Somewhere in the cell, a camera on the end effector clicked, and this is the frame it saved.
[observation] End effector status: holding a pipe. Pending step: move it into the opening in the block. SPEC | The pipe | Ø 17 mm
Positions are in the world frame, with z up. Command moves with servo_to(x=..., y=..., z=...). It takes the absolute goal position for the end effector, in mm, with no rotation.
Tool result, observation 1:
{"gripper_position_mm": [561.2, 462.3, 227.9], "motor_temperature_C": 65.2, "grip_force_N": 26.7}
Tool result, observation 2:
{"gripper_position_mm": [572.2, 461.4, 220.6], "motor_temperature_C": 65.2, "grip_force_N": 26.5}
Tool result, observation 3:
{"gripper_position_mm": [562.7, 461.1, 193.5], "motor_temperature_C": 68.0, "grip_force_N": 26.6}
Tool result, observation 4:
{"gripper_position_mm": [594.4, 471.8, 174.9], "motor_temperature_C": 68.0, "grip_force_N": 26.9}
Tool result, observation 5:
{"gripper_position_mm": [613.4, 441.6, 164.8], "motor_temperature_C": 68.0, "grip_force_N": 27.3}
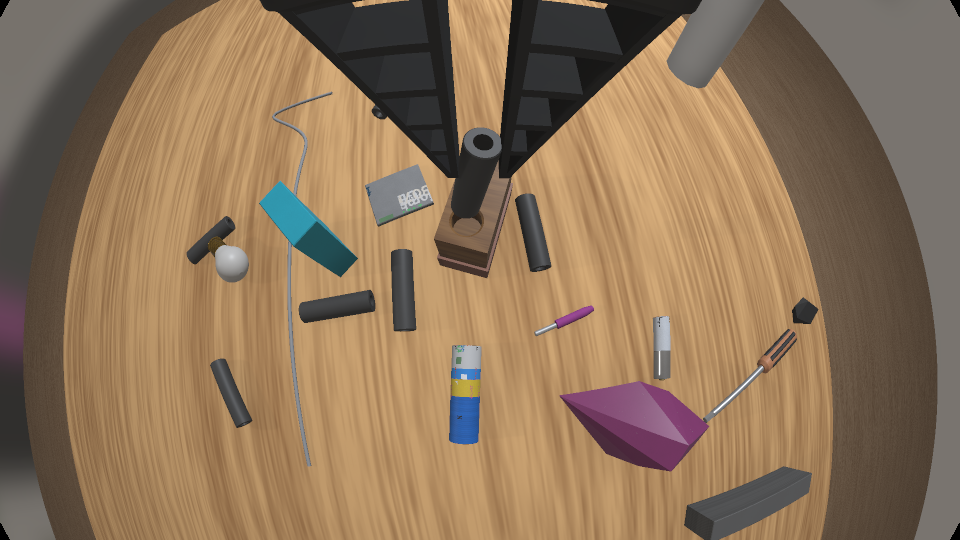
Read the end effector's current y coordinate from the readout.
441.6
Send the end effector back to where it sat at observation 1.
servo_to(x=561.2, y=462.3, z=227.9)
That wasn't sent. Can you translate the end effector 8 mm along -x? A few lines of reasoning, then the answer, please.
Now at [613.4, 441.6, 164.8]
Move by [-8.0, 0.0, 0.0]
x: 613.4 - 8.0 = 605.4
y: 441.6 + 0.0 = 441.6
z: 164.8 + 0.0 = 164.8
Answer: servo_to(x=605.4, y=441.6, z=164.8)
